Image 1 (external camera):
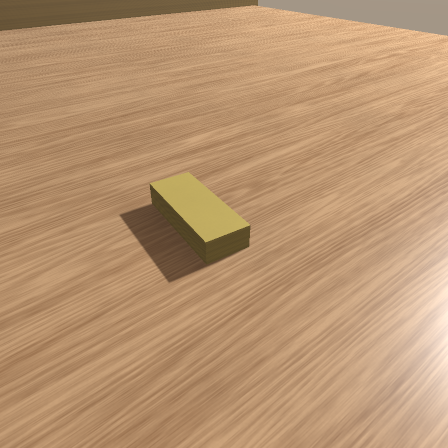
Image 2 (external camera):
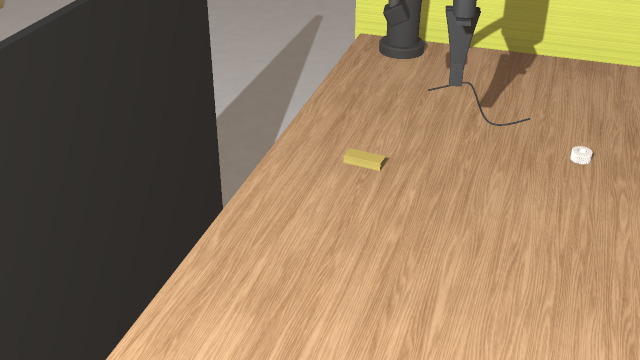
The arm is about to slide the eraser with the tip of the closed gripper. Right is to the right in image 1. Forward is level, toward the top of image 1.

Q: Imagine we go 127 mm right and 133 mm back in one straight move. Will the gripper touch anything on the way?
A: No
